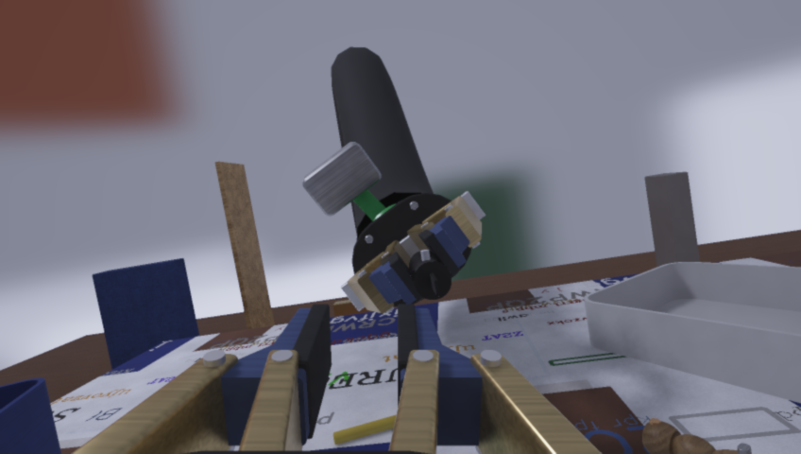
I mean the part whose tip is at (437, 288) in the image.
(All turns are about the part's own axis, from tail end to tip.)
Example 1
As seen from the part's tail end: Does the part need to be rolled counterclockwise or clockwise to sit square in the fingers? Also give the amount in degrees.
27° clockwise
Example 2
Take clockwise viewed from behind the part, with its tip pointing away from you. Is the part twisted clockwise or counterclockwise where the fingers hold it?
Counterclockwise
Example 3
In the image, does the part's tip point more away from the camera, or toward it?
Toward
